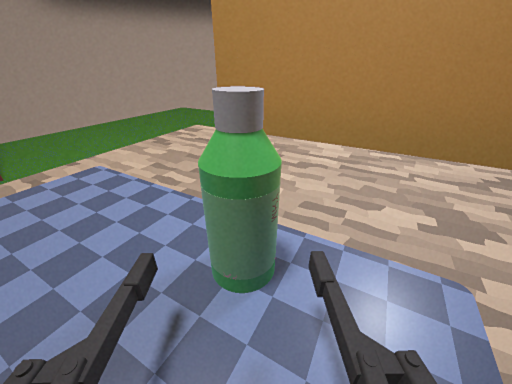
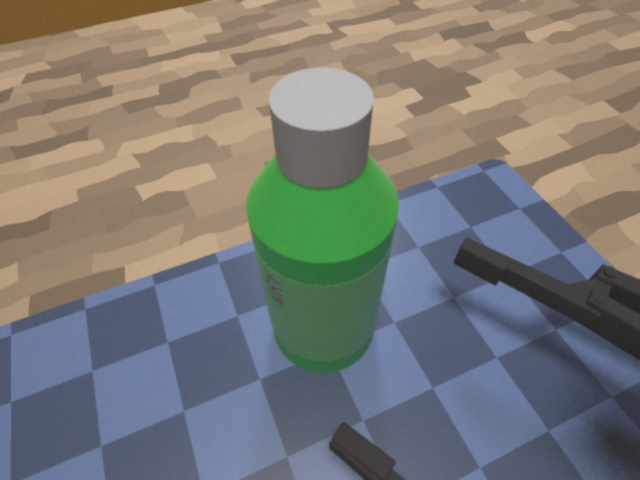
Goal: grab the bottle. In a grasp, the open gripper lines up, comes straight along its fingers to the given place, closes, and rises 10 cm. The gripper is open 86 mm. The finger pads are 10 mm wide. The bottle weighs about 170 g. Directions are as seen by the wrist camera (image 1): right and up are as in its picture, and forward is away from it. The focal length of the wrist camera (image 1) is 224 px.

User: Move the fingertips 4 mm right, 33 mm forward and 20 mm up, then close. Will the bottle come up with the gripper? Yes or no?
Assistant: Yes

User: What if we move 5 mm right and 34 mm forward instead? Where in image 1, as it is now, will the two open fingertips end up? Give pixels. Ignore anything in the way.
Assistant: (184, 246) and (304, 244)

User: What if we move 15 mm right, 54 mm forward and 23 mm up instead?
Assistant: (205, 210) and (312, 209)
